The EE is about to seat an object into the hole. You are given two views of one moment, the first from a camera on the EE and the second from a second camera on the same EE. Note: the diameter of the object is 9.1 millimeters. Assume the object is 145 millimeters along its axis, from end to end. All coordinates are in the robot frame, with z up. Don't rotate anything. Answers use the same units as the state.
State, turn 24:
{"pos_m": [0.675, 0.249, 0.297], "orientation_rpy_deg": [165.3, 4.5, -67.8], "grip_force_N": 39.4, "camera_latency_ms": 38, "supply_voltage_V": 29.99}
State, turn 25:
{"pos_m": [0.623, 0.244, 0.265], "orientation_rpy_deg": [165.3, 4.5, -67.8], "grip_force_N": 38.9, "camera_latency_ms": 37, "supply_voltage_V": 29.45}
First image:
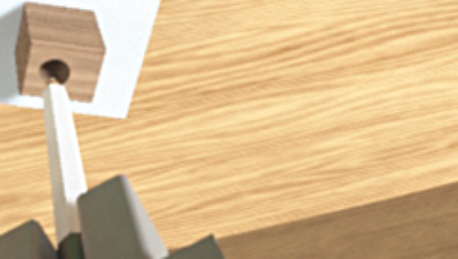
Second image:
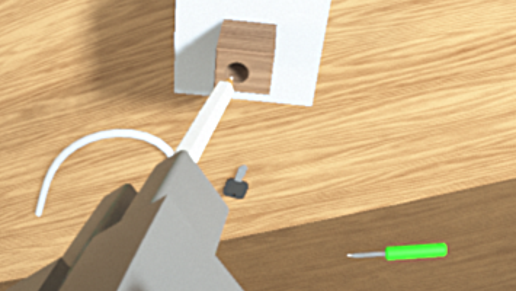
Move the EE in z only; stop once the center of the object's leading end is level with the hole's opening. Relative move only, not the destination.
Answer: [0.000, 0.000, -0.009]
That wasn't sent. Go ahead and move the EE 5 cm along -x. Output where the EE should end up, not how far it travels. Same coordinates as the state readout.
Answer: [0.573, 0.244, 0.265]
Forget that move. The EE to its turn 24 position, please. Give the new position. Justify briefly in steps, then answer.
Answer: Now at [0.623, 0.244, 0.265]
Move by [0.052, 0.005, 0.032]
x: 0.623 + 0.052 = 0.675
y: 0.244 + 0.005 = 0.249
z: 0.265 + 0.032 = 0.297
=> [0.675, 0.249, 0.297]
